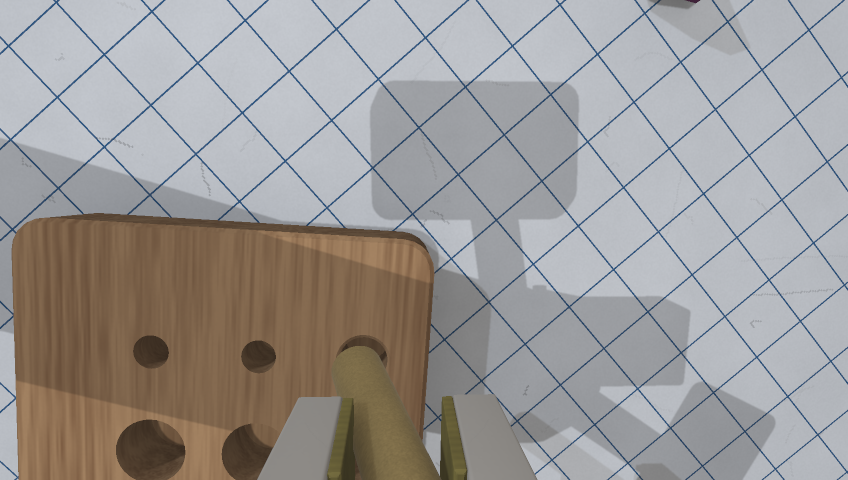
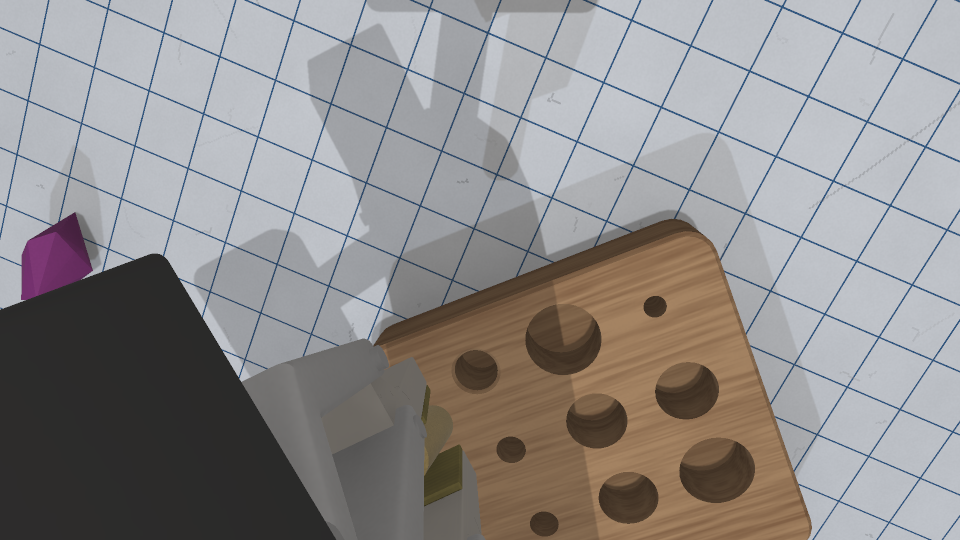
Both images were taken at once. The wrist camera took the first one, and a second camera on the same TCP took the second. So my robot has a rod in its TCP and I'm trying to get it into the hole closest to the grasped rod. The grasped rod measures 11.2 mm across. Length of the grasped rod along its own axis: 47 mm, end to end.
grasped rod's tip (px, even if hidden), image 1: (355, 366)
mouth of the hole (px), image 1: (363, 361)
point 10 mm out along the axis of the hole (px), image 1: (360, 375)
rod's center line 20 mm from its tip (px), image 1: (376, 419)
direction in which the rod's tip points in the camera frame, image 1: [-0.33, -0.25, 0.91]
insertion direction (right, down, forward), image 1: [-0.05, -0.12, 0.99]
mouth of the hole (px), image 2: (475, 371)
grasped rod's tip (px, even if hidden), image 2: (433, 424)
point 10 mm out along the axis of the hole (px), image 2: (473, 384)
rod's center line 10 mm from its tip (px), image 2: (428, 430)
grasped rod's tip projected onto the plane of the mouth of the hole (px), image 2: (447, 382)
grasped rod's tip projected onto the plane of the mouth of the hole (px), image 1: (364, 327)
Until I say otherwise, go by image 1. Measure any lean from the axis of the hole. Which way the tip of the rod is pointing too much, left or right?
It points too much to the left.
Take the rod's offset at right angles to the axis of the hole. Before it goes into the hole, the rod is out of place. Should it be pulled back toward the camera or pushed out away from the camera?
Pushed out
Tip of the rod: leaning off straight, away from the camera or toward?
Toward
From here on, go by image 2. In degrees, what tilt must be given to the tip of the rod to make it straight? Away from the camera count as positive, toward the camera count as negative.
-18°
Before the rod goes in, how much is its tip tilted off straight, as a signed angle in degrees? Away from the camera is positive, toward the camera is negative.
+18°
